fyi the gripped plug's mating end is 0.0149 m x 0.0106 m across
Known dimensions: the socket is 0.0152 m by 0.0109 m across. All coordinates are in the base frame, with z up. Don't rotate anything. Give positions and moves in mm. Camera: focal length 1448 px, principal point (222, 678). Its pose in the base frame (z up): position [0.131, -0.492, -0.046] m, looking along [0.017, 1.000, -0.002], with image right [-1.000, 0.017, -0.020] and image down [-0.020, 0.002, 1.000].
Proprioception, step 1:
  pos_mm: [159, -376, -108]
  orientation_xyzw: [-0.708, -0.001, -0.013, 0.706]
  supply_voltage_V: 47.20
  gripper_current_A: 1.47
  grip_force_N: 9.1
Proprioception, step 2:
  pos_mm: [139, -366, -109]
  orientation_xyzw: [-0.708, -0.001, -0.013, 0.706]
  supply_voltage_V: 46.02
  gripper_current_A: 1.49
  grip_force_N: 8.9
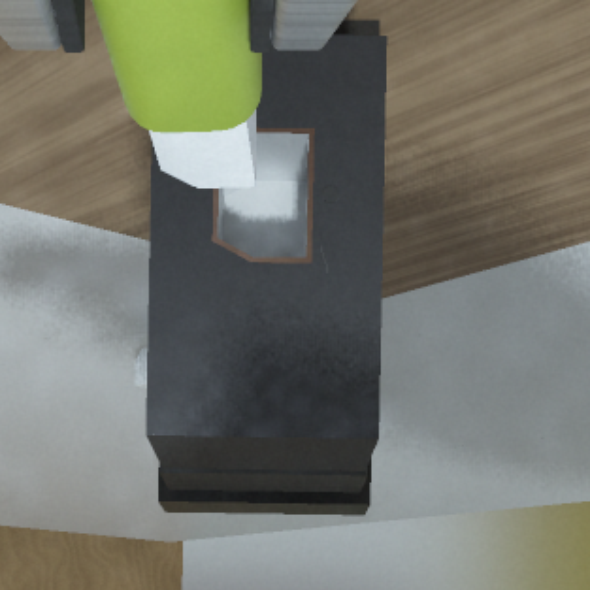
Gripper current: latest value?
1.49 A

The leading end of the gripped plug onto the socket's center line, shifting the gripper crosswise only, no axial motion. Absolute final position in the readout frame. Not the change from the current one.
[133, -366, -107]

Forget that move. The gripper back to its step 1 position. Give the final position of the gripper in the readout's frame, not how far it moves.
[159, -376, -108]
